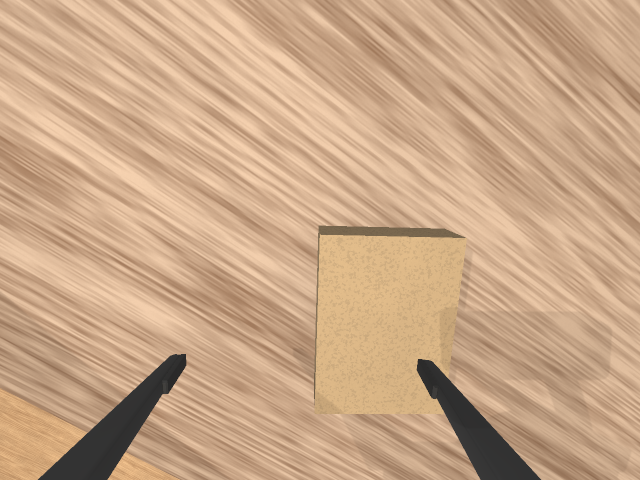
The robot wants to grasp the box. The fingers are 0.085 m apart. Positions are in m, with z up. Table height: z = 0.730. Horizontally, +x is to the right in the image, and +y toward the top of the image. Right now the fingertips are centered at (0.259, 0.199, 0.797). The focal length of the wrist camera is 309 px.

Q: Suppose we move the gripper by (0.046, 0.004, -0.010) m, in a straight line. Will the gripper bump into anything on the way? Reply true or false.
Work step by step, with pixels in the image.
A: Path of the gripper's tip: (303, 361) to (418, 335)
Height above the table: 0.067 m to 0.056 m
Nothing is in the way.
Answer: false
